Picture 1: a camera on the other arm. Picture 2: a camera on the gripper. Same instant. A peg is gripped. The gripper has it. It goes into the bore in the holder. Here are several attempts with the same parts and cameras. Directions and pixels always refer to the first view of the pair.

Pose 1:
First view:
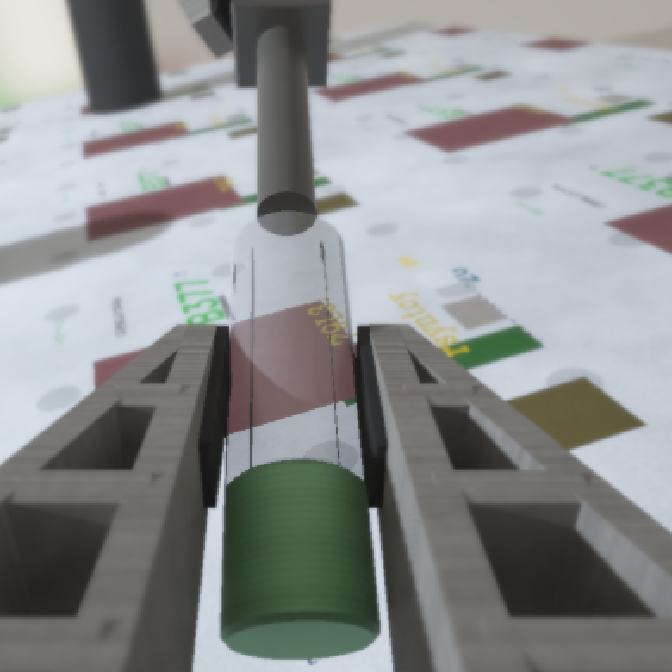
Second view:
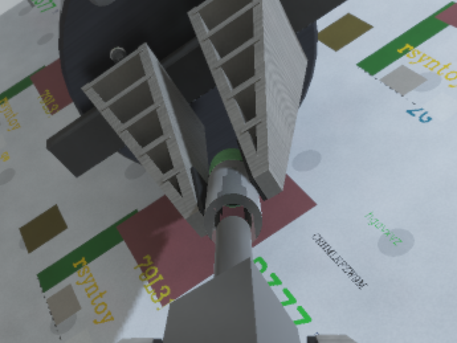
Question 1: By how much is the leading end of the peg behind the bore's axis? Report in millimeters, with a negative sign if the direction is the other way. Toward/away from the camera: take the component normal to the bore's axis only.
0.0
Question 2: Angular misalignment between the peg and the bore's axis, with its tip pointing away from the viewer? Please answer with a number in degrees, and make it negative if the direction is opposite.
0

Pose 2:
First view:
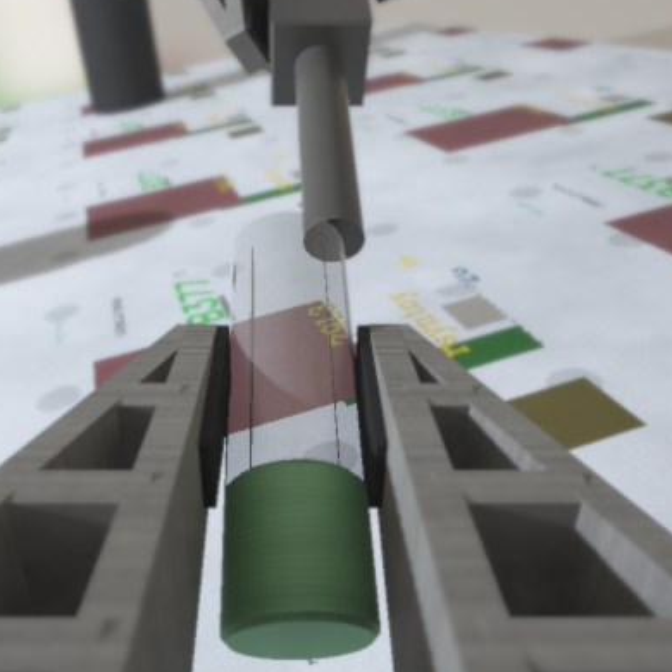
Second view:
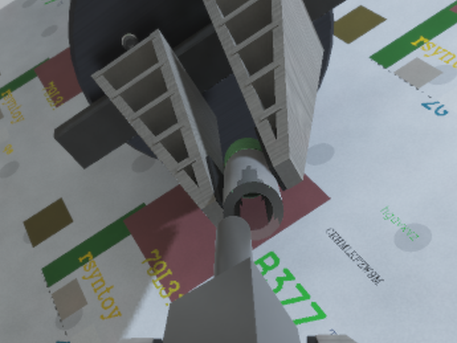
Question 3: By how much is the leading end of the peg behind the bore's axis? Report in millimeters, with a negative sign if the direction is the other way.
1.2
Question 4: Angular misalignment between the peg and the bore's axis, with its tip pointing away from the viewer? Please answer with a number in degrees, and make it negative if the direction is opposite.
0

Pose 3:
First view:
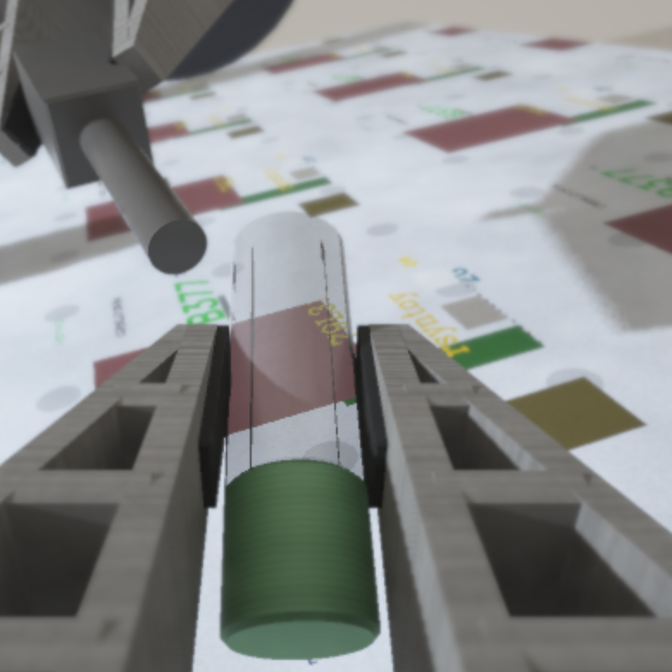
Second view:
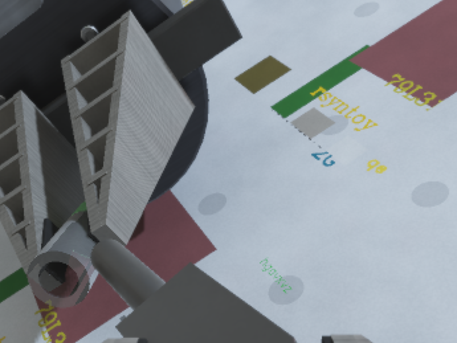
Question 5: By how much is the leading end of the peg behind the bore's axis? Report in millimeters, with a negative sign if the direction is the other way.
1.9
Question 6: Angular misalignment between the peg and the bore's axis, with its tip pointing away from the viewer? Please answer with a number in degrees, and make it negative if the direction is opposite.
-17

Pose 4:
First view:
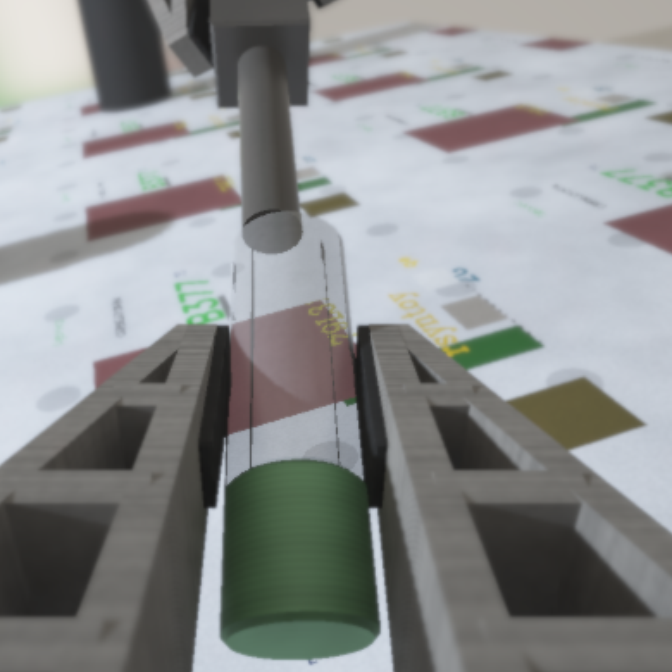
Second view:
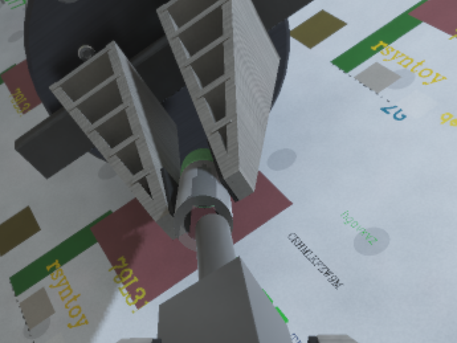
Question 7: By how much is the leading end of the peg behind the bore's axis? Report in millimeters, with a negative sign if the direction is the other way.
0.8
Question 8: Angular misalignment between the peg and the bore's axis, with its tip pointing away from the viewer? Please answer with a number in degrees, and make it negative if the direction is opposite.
-2

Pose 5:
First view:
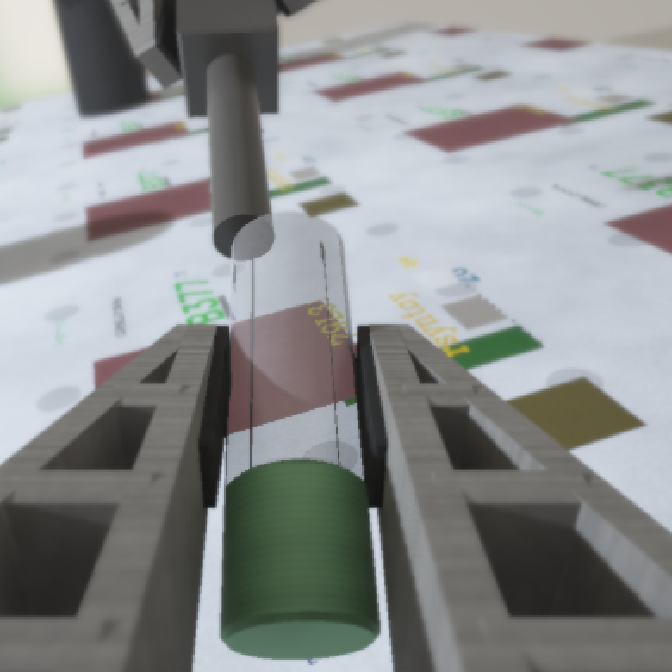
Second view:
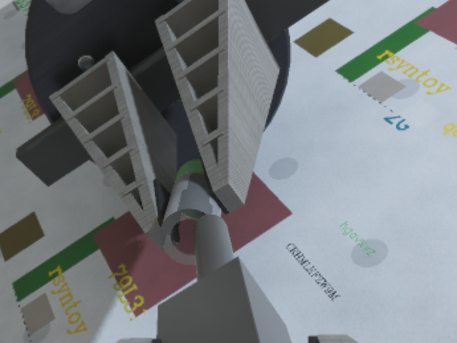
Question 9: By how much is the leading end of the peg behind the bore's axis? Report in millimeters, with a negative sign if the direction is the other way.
0.3
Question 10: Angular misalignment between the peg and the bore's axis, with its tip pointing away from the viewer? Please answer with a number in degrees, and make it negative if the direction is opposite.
-3

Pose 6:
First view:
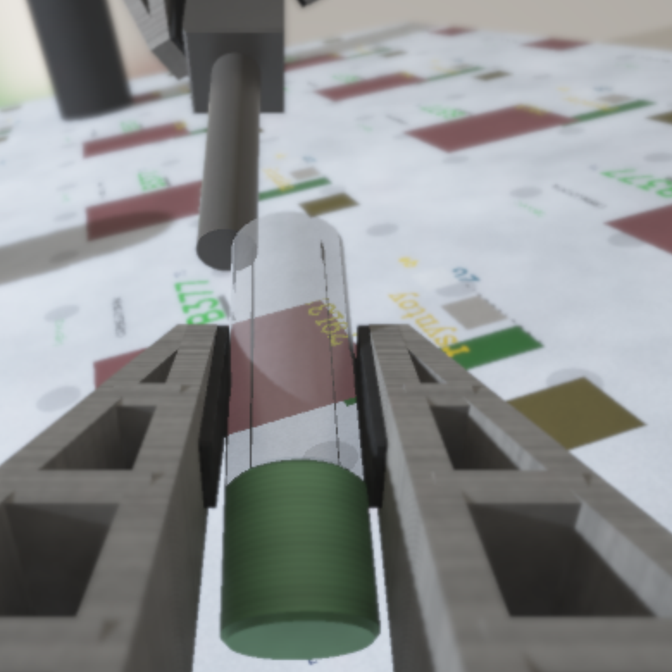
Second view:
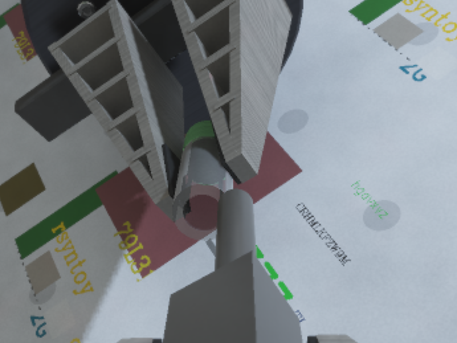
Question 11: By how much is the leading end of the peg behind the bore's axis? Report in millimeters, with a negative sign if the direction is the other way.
1.6
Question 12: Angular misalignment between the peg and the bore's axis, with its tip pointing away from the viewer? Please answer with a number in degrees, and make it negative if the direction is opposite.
0
